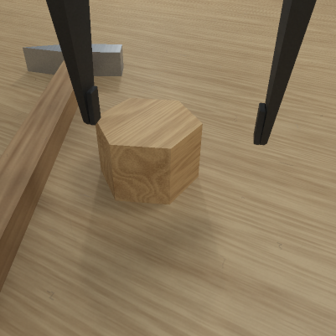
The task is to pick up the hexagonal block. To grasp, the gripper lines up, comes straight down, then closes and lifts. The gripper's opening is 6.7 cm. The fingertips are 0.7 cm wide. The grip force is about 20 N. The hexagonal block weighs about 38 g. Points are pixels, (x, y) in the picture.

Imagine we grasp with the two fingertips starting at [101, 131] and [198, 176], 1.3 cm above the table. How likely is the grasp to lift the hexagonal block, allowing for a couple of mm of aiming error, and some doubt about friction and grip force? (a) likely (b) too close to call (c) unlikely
a
